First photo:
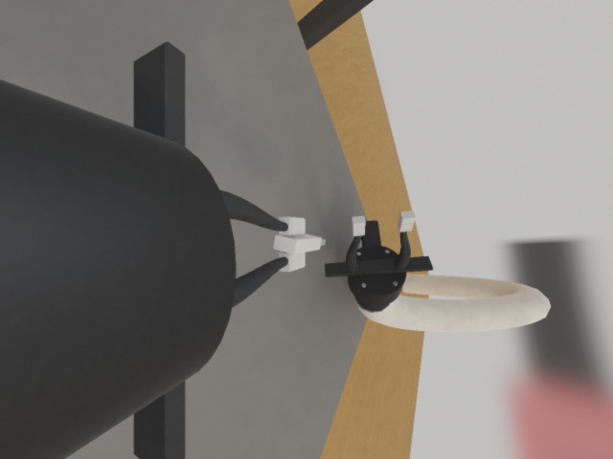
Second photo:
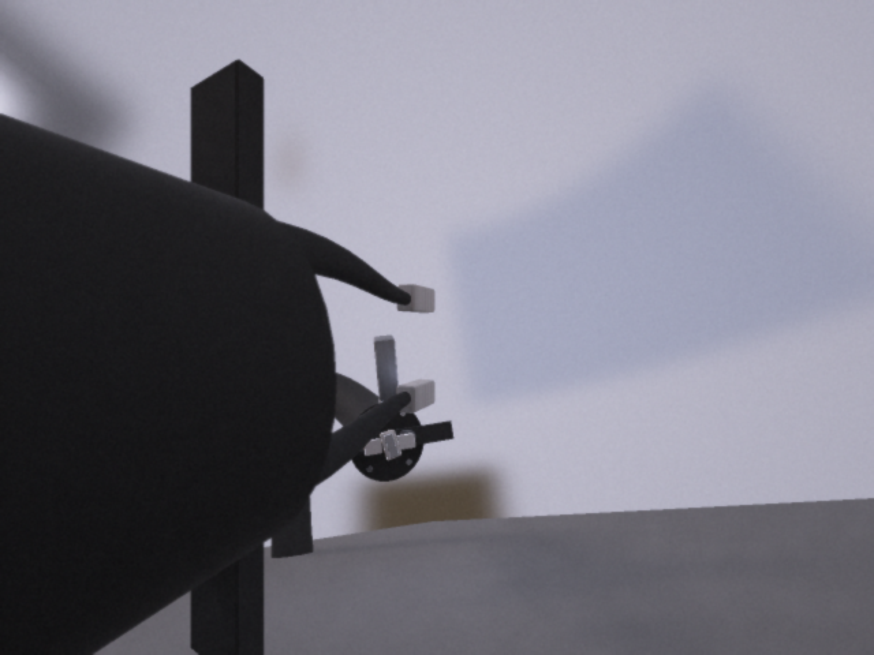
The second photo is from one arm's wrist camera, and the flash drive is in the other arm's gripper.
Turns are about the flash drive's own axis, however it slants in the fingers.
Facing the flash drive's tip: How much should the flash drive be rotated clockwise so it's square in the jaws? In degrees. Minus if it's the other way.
11
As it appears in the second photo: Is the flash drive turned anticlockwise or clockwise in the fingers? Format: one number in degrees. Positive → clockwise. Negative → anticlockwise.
-11
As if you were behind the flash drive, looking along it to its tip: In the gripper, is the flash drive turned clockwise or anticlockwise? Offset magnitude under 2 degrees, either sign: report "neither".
clockwise
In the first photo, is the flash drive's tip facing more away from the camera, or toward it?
away
